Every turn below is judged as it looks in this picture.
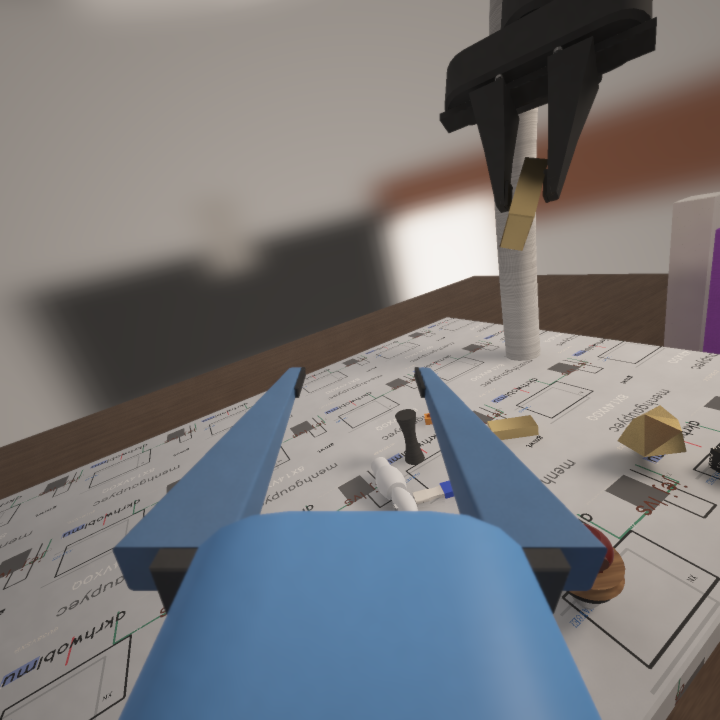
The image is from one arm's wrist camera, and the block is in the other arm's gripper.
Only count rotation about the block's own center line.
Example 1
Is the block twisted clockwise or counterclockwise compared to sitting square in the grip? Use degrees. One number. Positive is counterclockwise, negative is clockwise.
-25
